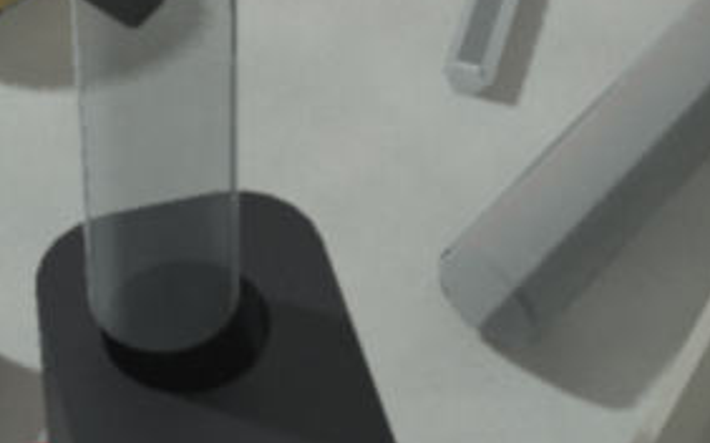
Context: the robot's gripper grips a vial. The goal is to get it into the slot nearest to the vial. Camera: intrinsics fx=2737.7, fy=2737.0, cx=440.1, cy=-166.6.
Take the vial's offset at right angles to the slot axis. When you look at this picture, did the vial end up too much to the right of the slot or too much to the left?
left
